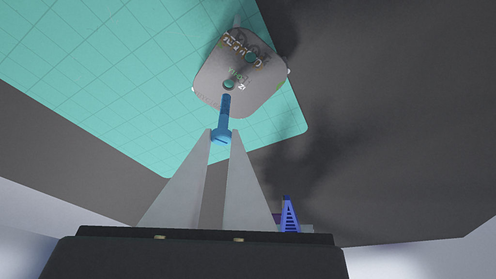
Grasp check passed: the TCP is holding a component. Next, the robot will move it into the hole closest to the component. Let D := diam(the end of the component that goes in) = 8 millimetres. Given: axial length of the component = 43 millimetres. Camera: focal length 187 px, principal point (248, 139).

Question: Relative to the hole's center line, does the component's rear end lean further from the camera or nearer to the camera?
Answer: further
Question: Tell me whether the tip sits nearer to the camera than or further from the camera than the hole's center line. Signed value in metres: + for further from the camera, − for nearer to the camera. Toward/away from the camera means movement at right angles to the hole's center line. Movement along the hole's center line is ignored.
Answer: 0.004
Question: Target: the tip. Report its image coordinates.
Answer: (226, 96)
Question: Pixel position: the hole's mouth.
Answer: (228, 85)
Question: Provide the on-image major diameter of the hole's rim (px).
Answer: 10 px
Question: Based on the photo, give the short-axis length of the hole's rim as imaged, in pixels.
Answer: 9 px
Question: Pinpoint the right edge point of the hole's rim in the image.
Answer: (233, 85)
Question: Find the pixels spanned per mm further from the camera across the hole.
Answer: 1.0
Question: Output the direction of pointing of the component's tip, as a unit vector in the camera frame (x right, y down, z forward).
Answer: [0.02, -0.85, 0.53]
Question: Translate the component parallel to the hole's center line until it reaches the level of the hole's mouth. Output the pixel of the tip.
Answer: (227, 88)
